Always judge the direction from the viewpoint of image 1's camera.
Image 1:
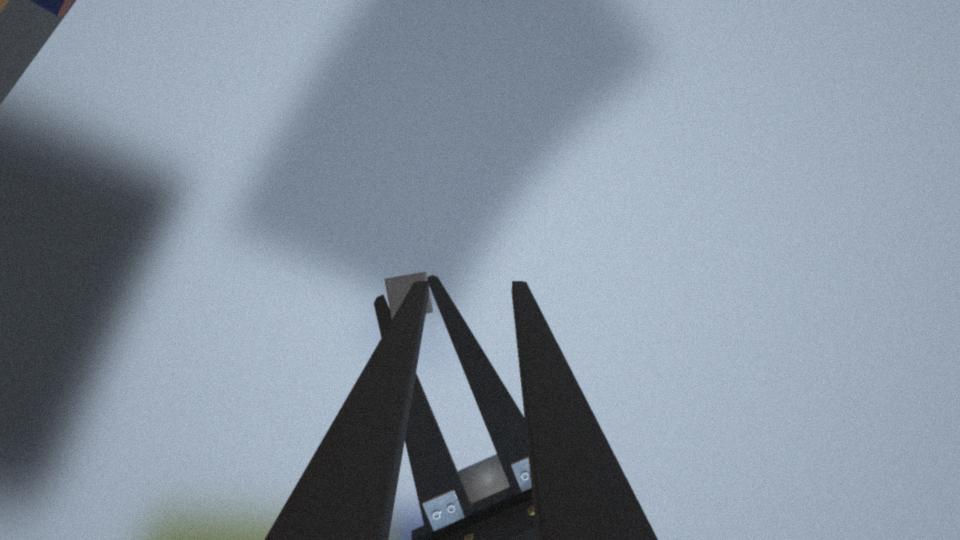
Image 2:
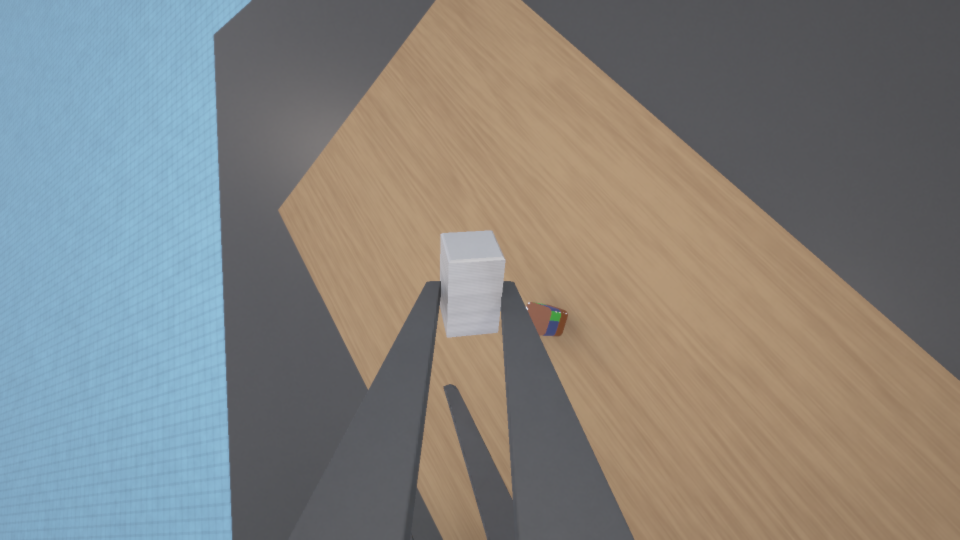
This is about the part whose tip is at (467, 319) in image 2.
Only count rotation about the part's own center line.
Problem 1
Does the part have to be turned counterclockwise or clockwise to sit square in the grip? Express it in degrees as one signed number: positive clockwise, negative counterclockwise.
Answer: -12
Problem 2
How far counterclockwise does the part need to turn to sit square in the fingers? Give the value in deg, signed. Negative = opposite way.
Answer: +12
